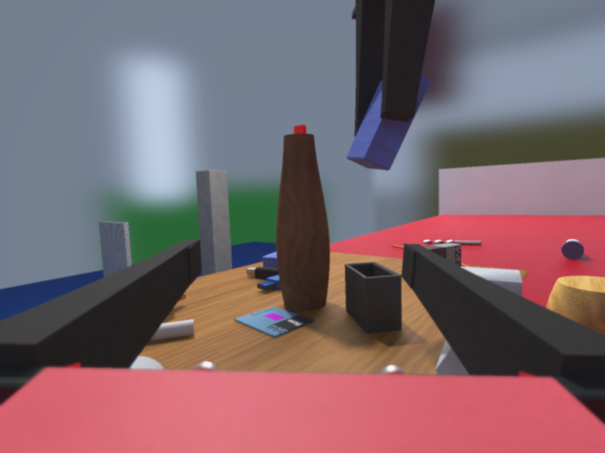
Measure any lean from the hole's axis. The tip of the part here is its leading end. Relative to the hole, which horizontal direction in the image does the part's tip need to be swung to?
Right

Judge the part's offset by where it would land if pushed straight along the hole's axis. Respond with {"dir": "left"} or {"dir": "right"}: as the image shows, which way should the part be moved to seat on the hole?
{"dir": "right"}

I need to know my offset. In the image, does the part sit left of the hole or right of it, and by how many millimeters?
Left of it, 1.8 mm
